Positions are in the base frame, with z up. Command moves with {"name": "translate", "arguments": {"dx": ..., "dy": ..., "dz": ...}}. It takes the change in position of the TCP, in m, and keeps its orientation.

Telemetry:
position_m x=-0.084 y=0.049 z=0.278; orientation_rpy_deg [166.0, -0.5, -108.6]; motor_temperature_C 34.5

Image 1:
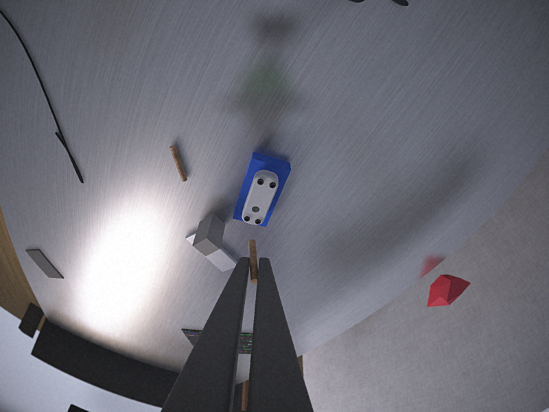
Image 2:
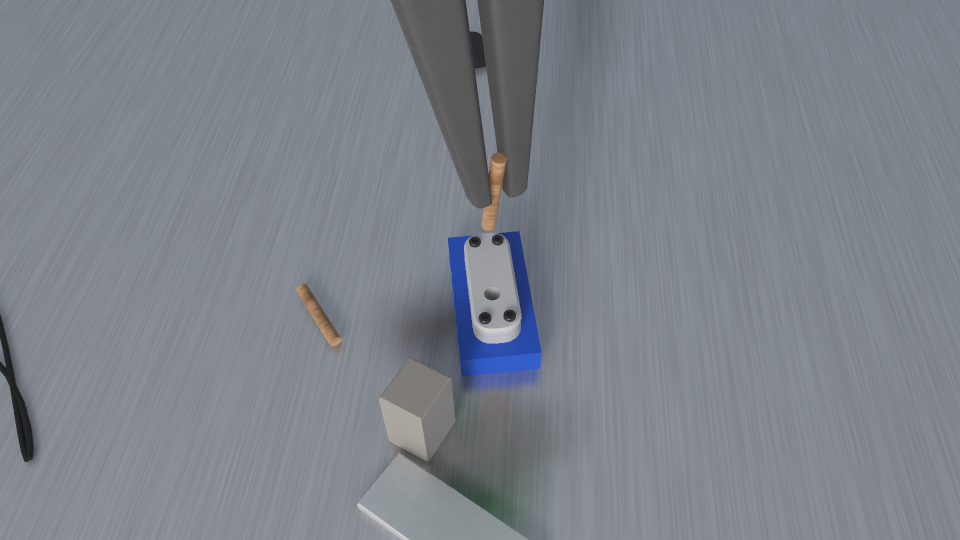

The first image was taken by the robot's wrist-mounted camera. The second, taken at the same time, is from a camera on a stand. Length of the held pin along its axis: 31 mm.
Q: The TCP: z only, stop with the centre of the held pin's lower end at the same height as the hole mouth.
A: {"name": "translate", "arguments": {"dx": 0.000, "dy": 0.000, "dz": -0.036}}
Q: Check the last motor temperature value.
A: 34.5 C
